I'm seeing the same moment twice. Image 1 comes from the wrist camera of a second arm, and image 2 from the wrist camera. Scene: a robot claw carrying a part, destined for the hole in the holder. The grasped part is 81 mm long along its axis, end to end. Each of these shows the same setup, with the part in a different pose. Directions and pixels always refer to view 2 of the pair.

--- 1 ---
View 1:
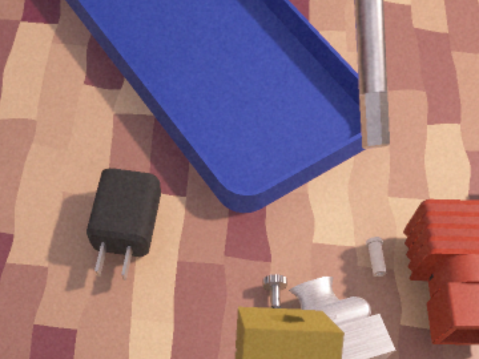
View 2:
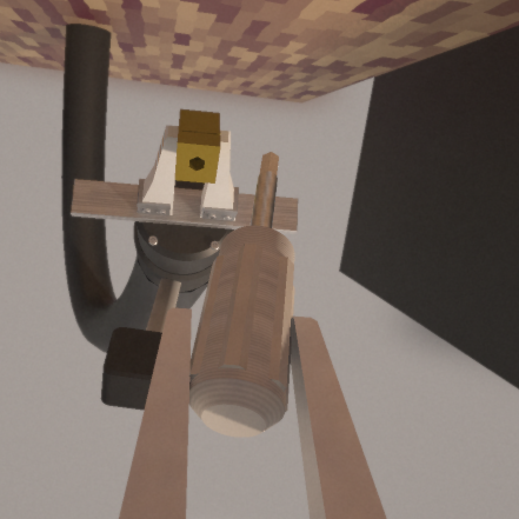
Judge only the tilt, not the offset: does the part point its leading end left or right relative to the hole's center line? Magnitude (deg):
right, 9°
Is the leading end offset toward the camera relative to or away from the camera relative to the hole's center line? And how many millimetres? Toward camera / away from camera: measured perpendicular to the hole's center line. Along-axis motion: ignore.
toward, 20.9 mm
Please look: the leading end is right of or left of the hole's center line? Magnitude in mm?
right, 23.3 mm
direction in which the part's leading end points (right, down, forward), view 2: [0.17, -0.70, 0.69]

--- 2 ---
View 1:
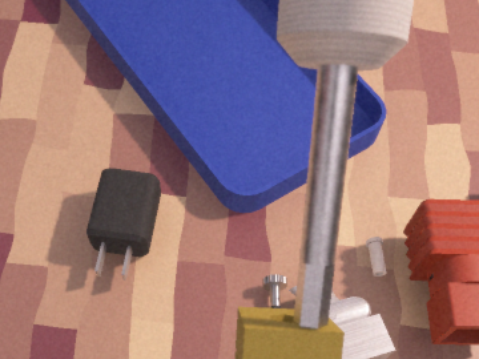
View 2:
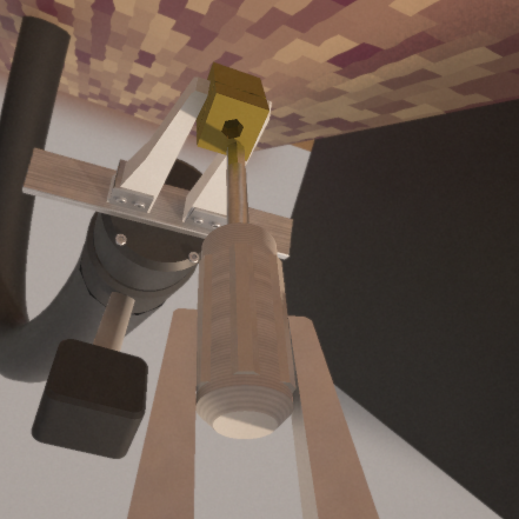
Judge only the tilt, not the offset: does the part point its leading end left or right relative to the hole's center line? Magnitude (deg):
right, 4°
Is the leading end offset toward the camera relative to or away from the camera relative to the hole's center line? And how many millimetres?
away, 6.0 mm
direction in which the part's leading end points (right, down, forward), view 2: [0.02, -0.74, 0.67]

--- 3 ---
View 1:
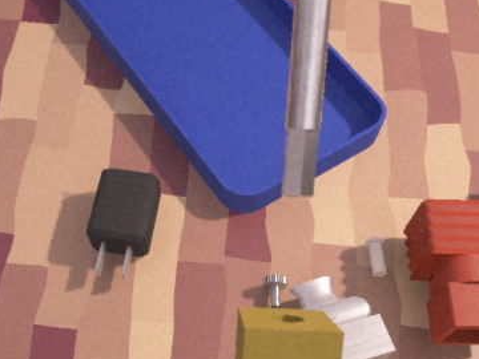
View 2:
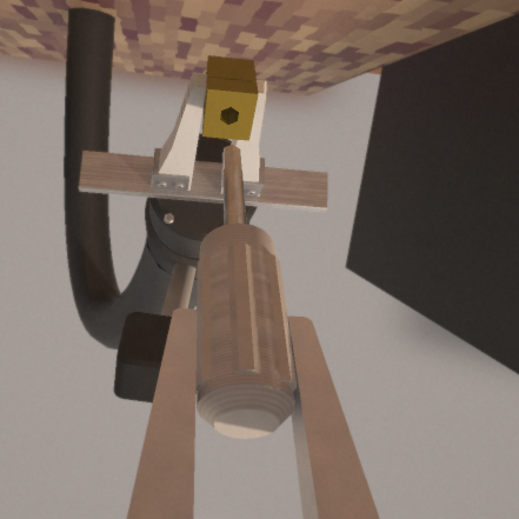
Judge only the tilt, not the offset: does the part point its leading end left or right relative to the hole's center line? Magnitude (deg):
0°
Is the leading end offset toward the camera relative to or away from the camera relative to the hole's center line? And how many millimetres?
0.0 mm
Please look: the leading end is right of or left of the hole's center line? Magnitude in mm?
0.0 mm
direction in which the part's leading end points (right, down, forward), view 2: [0.01, -0.73, 0.68]

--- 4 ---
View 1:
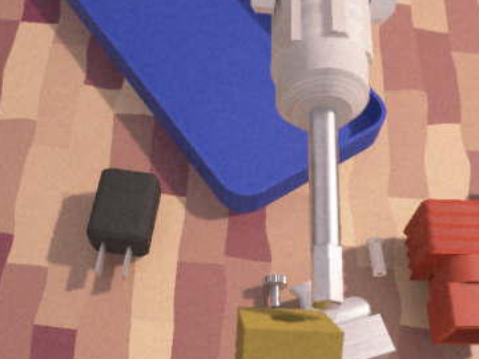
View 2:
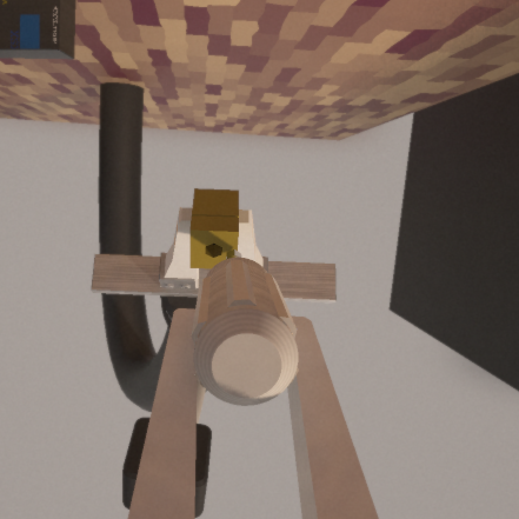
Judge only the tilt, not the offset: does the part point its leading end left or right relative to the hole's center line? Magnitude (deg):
left, 1°
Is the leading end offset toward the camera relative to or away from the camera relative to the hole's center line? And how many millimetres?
away, 0.5 mm
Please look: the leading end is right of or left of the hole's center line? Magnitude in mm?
right, 6.4 mm
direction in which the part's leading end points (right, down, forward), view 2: [0.03, -0.23, 0.97]
